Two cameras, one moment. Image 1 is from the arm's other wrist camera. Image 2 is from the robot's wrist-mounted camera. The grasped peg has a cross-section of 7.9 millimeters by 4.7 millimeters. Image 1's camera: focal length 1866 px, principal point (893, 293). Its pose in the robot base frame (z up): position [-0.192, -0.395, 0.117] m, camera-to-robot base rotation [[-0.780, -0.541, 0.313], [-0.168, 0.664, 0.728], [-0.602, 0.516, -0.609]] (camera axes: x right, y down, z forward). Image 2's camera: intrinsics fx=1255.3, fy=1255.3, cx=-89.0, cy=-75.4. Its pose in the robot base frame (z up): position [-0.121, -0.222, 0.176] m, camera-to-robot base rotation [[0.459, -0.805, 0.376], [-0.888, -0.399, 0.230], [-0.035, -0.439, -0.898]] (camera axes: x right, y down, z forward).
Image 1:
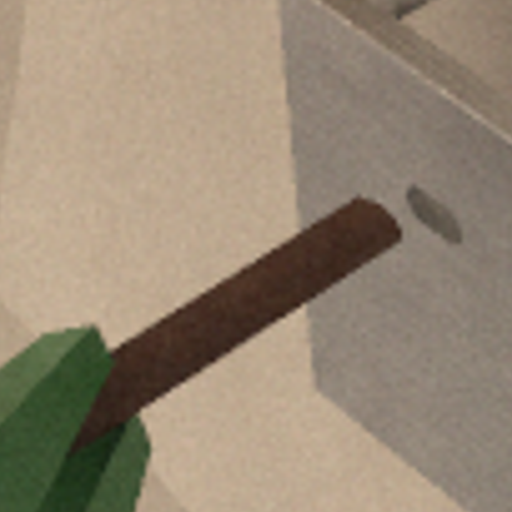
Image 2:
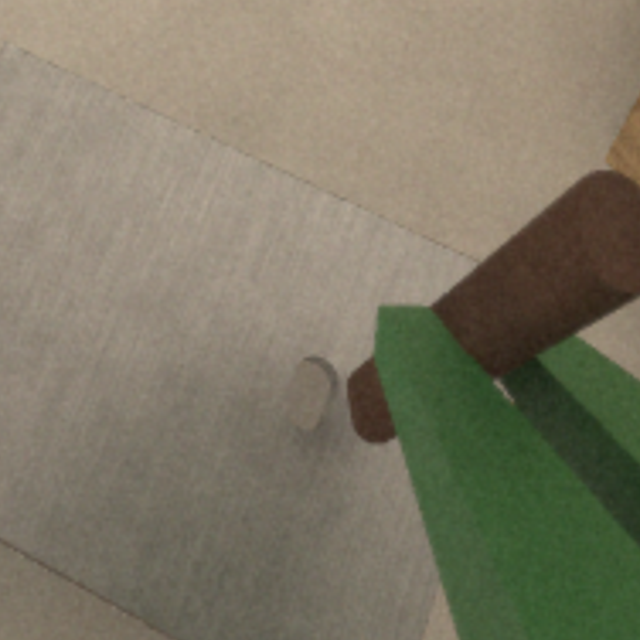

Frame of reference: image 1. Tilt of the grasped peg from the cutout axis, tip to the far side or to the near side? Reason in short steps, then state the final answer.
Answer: Tip at (377, 219)
20 mm back along its center line: (208, 327)
If it were straight, that would be at (212, 323)
The difference has a component of 6.4 px to the far side
At about 3.97 px/mm, that's 6.4 / 3.97 = 1.6 mm
Its tail end leans asin(1.6 / 20) = 5° that way, so its tip points to the near side
Final answer: near side
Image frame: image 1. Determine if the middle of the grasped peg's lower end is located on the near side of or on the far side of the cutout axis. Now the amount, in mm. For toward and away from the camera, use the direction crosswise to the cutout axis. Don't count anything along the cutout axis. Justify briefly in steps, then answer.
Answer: Image 1: tip at (377, 219), cutout at (434, 215)
Image 2: tip at (371, 405), cutout at (312, 392)
Let g be the gap along the axis, d the offset away from image 1's camera, and s the offset downward in image 1
s ≈ -2.8 mm
In image 1 it looks 4.8 mm out along the axis: 0.88 g + 0.47 d = 4.8
In image 2 it looks 3.4 mm across the axis (down is positive): -0.99 d + 0.11 s = 3.4
Solving: g = 7.5 mm, d = -3.7 mm
Final answer: near side, 3.7 mm
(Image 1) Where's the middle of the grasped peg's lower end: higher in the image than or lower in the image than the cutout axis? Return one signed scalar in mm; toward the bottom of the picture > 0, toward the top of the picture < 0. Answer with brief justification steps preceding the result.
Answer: Tip at (377, 219), cutout at (434, 215)
Gap along the axis ≈ 7.4 mm
Pushed straight in, it lands at (433, 184)
Its miss has a component of 27.1 px toward the top of the picture
Scale that way ≈ 9.76 px/mm
Offset = 27.1 / 9.76 = 2.8 mm
Final answer: -2.8
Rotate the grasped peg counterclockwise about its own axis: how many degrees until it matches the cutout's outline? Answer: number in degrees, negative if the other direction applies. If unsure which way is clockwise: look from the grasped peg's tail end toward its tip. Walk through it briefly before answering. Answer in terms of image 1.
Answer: Across its tip, its midline runs from (368, 200) to (386, 238)
Matched to the cutout, that would run from (375, 204) to (379, 234)
So it's rolled about 27° counterclockwise
Final answer: -27
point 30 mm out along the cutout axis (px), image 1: (195, 370)
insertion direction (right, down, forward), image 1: [0.60, -0.52, 0.61]
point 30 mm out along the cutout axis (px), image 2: (394, 358)
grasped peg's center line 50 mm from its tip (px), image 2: (536, 289)
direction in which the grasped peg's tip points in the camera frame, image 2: [0.07, 0.50, 0.86]
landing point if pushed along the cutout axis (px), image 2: (351, 412)
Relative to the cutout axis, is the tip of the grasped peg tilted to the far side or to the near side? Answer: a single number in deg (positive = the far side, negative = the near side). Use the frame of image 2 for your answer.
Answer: 1
